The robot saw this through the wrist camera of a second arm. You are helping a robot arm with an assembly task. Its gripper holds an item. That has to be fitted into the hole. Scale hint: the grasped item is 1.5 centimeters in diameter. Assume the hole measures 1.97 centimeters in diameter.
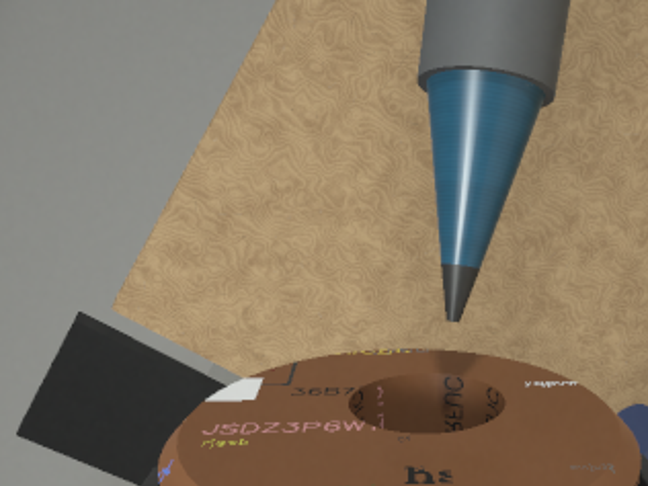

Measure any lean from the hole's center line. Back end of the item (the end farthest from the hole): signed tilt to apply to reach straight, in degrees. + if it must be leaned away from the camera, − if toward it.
-17°
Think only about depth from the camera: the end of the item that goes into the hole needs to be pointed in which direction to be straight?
Away from the camera
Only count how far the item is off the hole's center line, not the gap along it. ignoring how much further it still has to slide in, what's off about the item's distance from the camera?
it's too close
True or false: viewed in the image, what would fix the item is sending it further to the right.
False
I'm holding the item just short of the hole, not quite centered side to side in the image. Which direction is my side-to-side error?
Rightward.
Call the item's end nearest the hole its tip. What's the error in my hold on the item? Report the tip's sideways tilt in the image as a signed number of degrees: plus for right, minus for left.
-8°
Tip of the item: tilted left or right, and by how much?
Left by 8°
